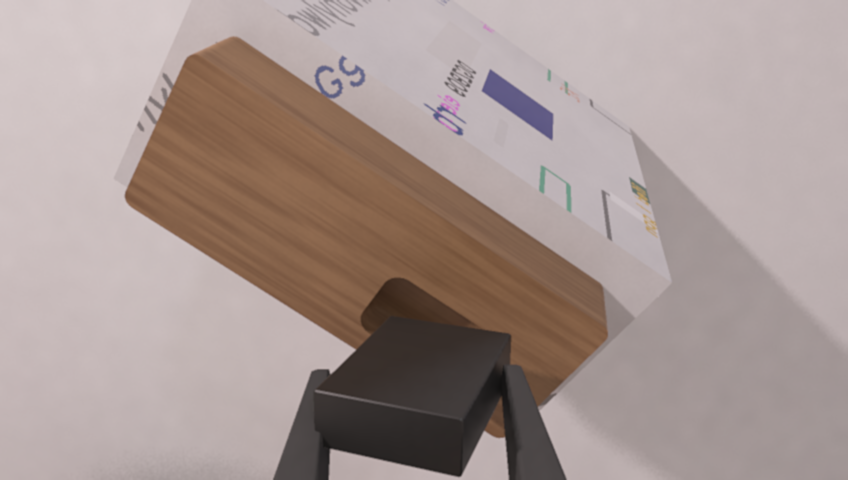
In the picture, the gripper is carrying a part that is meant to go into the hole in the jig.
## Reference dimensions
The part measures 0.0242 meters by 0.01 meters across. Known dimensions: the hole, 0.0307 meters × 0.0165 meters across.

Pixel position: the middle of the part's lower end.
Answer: (448, 348)

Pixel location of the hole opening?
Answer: (434, 337)

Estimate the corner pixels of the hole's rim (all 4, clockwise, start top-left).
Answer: (393, 270), (517, 351), (472, 399), (353, 323)

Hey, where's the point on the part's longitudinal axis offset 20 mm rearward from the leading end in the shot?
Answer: (411, 398)

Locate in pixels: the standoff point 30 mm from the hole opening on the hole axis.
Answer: (406, 436)

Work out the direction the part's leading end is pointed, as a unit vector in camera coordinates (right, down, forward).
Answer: [0.34, -0.27, 0.90]

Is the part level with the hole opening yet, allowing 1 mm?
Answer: no

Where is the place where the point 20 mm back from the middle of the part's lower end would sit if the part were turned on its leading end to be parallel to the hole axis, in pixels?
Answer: (431, 418)

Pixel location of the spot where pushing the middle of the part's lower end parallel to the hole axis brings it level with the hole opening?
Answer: (456, 314)

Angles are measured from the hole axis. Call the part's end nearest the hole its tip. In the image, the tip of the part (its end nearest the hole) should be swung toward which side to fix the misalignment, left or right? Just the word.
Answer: left

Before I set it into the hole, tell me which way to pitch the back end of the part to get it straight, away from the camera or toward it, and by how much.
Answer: Away from the camera by 8°

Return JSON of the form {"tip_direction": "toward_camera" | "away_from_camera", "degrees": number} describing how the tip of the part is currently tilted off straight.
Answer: {"tip_direction": "away_from_camera", "degrees": 8}

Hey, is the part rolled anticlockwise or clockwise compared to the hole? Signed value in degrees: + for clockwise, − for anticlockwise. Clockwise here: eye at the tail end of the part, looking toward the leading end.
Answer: -35

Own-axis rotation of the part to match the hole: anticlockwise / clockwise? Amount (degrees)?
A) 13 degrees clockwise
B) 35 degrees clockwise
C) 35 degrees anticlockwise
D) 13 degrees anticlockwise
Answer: B

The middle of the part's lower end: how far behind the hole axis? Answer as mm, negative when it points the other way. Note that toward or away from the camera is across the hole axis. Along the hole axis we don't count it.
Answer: -7

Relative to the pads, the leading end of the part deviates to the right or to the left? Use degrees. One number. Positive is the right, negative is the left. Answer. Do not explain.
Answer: 21

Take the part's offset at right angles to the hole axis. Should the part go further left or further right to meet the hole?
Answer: left

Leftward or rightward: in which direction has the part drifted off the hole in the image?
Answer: Rightward

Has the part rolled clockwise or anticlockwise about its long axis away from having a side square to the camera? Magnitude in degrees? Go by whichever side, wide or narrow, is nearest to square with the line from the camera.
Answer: 32 degrees anticlockwise
